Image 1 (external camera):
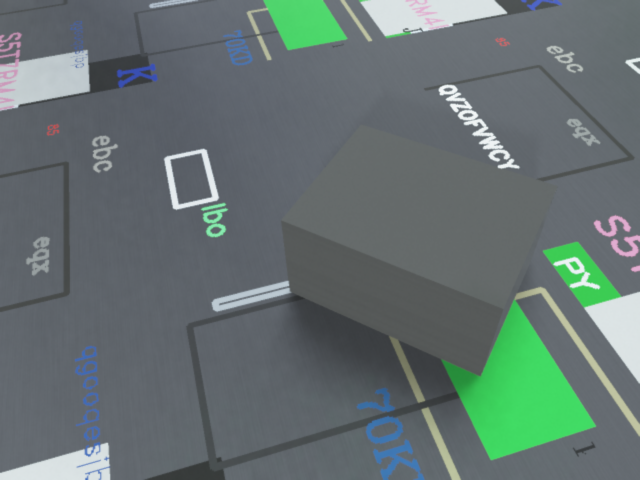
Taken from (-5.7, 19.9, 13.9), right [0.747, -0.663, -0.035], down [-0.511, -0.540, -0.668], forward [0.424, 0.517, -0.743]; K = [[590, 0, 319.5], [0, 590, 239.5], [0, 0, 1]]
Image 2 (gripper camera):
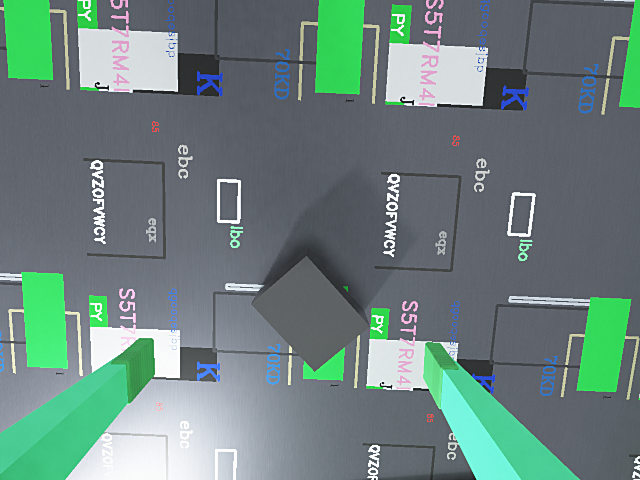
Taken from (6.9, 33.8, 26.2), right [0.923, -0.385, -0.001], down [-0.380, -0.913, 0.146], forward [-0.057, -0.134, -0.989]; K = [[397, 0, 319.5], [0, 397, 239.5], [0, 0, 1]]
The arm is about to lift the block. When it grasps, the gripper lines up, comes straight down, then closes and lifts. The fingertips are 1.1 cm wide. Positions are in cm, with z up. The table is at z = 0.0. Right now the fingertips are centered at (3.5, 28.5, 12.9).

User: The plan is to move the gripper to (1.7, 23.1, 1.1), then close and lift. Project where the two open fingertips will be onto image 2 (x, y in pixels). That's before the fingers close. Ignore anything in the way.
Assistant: (240, 360) and (382, 362)

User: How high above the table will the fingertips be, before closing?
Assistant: 1.1 cm

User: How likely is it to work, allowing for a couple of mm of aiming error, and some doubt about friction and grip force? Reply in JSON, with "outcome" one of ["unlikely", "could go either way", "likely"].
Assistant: {"outcome": "unlikely"}

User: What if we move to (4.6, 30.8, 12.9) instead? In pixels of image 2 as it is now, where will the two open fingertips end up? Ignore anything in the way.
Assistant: (154, 286) and (430, 290)
